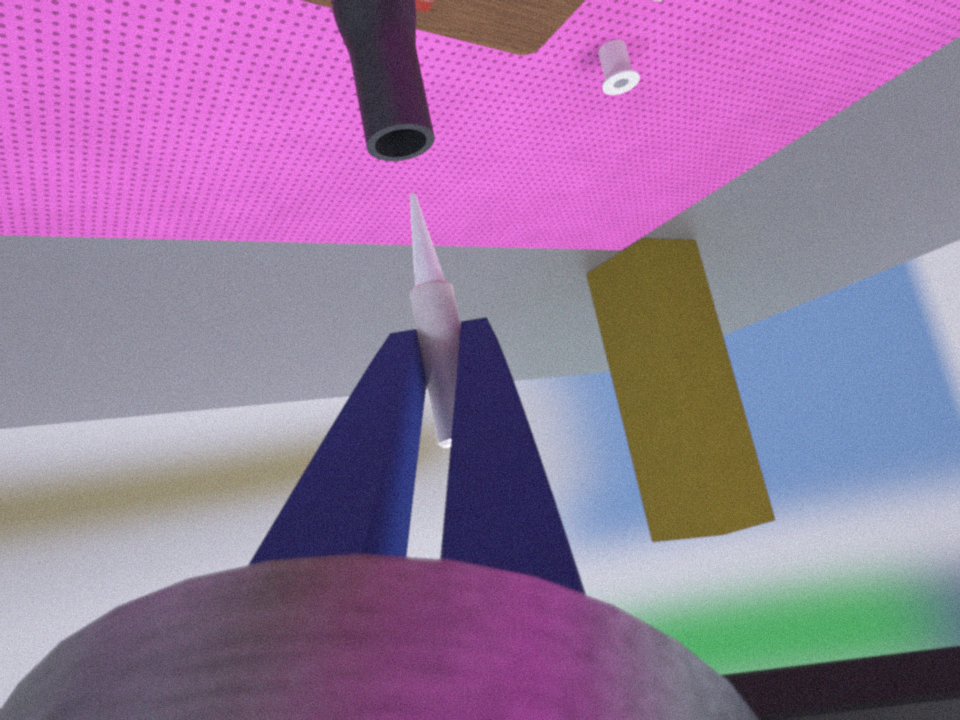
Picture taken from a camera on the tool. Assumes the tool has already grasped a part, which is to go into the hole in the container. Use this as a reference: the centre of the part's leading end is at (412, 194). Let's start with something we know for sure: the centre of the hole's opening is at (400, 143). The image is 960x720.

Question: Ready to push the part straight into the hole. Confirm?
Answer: Yes. It's lined up and straight, so push it straight in.

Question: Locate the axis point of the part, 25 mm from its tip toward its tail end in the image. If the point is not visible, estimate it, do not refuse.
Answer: (429, 279)

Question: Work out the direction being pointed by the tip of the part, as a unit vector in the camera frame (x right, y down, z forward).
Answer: [-0.20, -0.96, 0.21]

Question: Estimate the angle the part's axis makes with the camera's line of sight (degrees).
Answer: 64

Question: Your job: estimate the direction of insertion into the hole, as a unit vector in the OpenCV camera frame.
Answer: [-0.20, -0.96, 0.21]

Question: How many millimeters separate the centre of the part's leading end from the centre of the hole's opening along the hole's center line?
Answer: 17 mm

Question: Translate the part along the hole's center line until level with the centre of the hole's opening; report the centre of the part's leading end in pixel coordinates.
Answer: (402, 140)

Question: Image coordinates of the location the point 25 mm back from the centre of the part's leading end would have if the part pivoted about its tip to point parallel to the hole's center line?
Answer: (429, 279)
